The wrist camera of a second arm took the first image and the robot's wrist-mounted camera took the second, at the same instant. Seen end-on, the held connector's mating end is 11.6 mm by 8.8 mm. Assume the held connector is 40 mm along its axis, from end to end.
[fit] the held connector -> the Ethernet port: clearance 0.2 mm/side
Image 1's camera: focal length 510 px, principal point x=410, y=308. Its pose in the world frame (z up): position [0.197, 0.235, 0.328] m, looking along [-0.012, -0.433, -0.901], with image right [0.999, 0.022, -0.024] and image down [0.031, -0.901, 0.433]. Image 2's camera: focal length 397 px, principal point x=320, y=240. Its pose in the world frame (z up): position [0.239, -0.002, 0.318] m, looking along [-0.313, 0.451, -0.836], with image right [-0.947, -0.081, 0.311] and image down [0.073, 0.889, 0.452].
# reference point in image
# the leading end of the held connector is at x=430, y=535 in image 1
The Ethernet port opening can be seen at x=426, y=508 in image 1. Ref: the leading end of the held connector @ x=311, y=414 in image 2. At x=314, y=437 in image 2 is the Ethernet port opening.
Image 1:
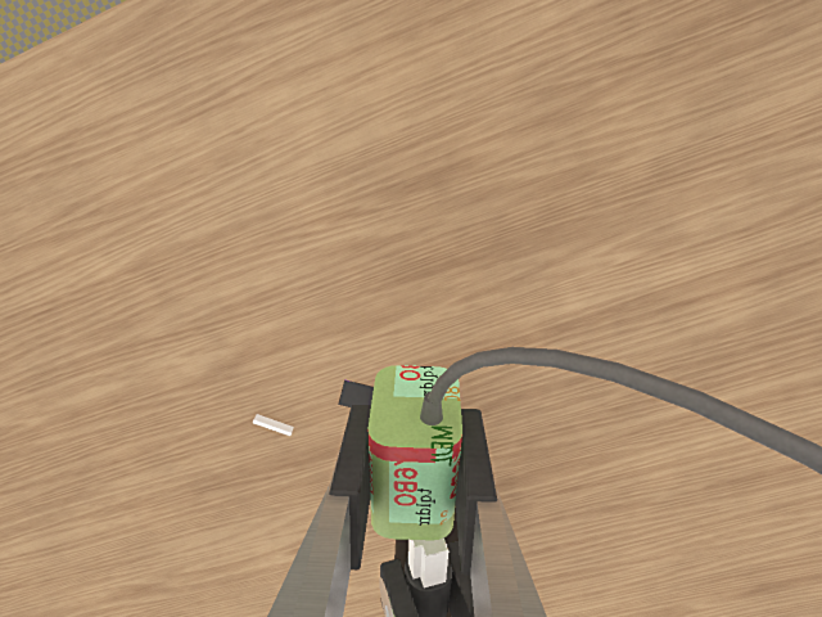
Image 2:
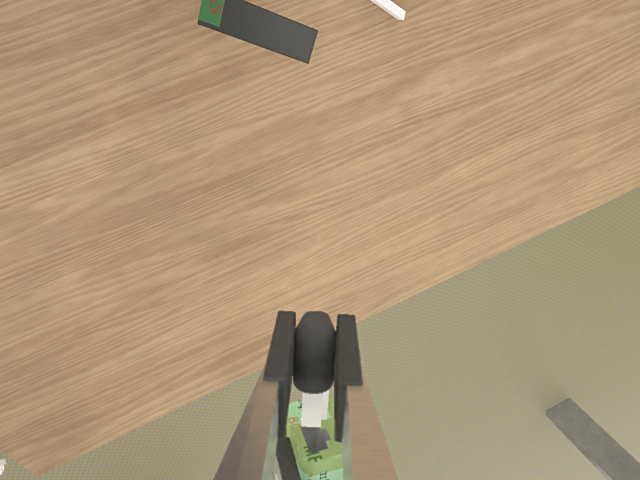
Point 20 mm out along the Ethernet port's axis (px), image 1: x=424, y=553
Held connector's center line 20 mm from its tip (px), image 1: x=428, y=576
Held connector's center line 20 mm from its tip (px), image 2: x=313, y=368
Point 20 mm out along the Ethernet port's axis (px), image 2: x=316, y=394
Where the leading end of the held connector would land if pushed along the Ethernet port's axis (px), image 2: x=309, y=438
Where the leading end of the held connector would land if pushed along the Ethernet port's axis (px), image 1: x=432, y=508

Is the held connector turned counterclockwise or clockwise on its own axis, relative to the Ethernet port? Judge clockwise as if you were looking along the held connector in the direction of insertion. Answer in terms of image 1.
Clockwise

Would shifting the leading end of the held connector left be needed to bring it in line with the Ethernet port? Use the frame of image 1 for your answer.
Yes

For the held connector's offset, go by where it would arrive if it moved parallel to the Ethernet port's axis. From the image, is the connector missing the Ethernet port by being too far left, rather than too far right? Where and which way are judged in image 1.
No
